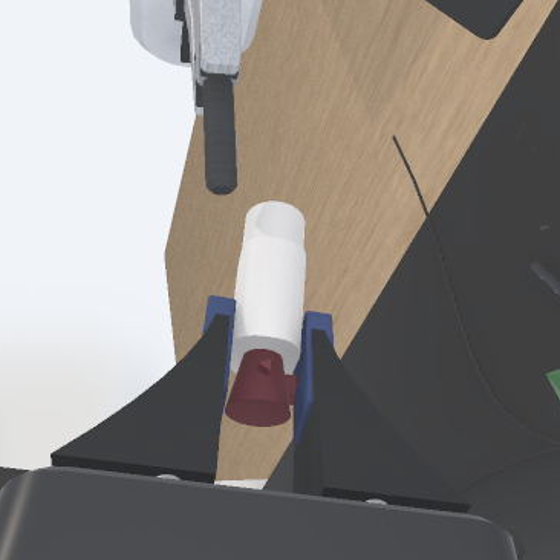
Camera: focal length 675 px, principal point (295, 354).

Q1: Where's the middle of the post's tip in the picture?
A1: (221, 190)
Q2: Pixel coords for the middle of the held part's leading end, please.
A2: (275, 220)
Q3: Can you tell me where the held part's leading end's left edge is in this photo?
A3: (245, 219)
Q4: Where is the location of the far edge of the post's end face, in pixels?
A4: (222, 195)
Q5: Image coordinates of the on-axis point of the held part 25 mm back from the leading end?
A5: (268, 298)
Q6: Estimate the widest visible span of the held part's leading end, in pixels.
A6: 59 px
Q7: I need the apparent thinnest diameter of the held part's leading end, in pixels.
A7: 39 px
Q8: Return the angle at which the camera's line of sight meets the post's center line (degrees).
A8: 64.3°
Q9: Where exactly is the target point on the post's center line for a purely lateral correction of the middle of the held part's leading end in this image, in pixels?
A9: (222, 201)
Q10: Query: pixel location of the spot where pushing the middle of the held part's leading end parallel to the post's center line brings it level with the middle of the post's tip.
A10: (274, 211)
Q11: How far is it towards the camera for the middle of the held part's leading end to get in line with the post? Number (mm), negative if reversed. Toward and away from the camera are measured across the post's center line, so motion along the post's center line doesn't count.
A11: 13.3
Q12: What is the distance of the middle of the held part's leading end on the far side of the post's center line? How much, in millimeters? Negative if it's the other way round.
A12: 13.3
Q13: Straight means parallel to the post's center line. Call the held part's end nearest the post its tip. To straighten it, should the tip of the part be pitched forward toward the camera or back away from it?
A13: The tip should be pitched forward toward the camera.
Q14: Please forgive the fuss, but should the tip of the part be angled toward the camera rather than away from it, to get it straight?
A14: Yes
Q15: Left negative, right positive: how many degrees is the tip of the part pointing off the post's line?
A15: 7.2°
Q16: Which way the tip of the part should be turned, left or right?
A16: It should be turned to the left.
